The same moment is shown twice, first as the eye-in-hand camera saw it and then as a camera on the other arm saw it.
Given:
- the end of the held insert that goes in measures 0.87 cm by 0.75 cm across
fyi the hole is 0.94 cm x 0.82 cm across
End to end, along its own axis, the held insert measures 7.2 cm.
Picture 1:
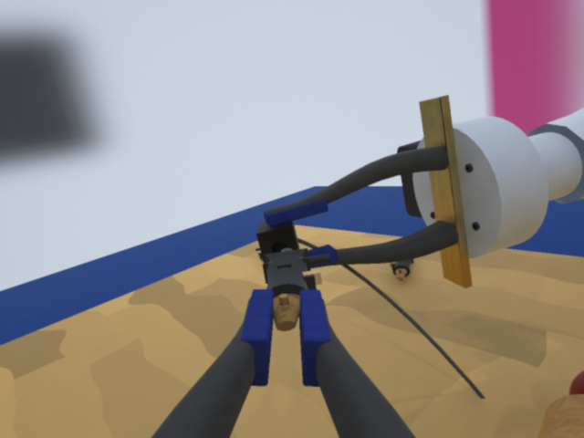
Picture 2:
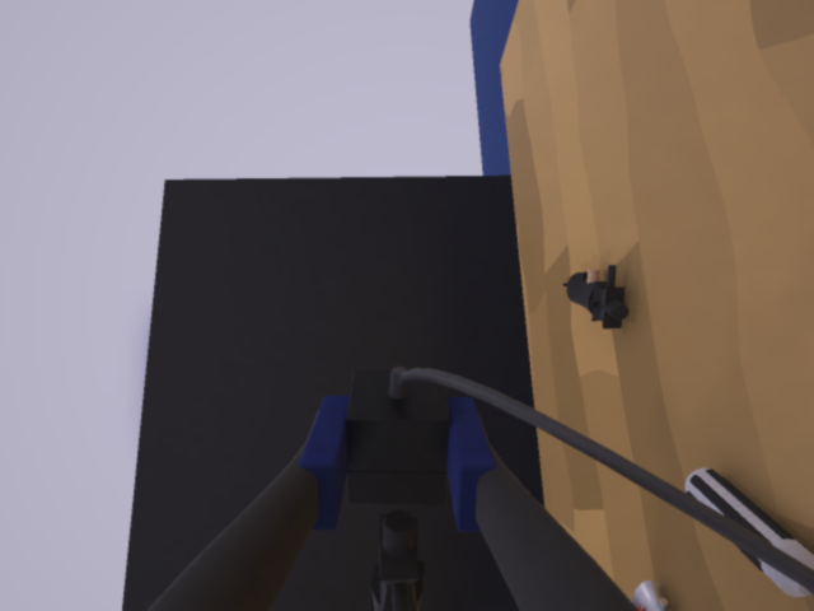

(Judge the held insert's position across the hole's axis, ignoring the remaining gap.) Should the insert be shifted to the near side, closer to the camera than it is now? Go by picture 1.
No
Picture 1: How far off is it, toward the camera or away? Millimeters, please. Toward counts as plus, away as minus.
+1 mm
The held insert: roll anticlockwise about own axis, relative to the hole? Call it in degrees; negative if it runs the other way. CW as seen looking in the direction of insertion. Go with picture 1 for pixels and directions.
-4
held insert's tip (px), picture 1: (287, 255)
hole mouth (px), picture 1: (279, 249)
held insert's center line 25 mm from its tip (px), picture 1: (287, 272)
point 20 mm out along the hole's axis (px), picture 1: (278, 261)
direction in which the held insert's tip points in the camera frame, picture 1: [-0.01, -0.22, 0.98]
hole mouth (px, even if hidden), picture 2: (397, 473)
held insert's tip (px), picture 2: (398, 520)
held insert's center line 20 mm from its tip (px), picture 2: (397, 575)
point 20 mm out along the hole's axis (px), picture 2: (397, 532)
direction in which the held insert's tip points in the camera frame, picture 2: [0.02, -0.90, -0.44]
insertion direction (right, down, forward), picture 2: [0.02, -0.90, -0.43]
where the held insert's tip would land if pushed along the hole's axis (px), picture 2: (399, 486)
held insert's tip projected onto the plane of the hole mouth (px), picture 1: (287, 248)
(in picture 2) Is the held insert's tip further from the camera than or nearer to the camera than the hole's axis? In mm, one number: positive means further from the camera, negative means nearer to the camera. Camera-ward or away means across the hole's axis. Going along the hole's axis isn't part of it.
-4
